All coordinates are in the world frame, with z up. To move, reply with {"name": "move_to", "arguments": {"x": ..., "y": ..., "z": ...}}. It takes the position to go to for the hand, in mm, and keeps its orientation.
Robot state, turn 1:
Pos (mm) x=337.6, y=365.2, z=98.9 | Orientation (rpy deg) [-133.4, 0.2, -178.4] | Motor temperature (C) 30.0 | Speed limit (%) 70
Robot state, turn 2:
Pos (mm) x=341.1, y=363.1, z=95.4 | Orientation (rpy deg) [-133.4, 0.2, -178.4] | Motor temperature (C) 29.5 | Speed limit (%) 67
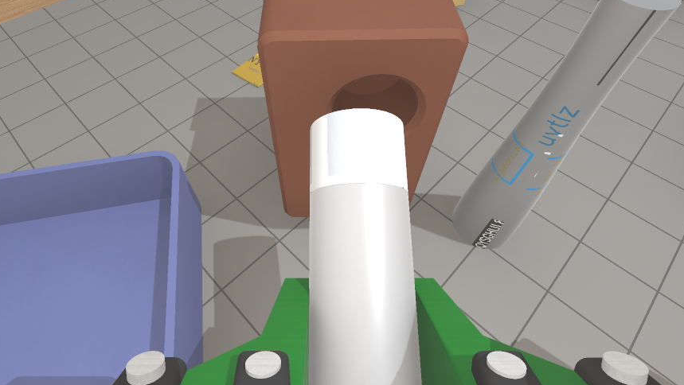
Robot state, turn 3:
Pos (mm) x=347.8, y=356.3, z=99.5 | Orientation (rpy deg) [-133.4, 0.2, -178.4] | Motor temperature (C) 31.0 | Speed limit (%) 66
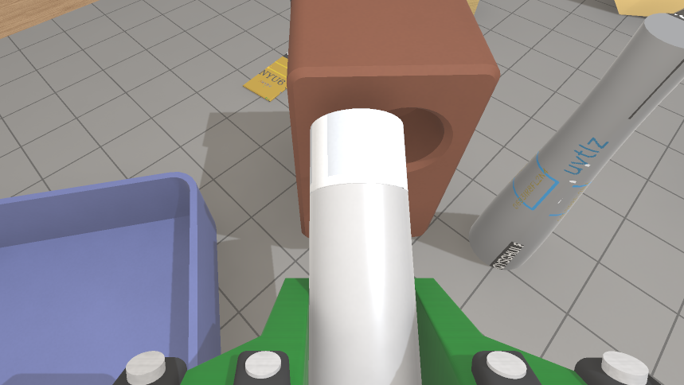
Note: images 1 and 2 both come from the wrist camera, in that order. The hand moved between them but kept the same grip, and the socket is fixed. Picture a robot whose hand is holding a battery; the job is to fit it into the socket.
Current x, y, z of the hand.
x=347.8, y=356.3, z=99.5
